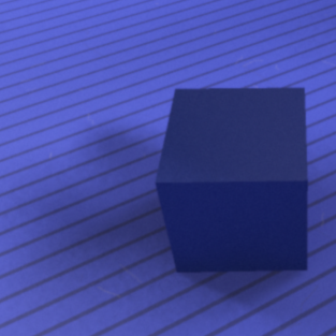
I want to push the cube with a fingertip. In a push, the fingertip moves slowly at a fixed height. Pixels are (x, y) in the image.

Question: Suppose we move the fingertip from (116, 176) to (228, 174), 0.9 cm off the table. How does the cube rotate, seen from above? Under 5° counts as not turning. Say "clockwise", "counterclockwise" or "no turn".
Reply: clockwise
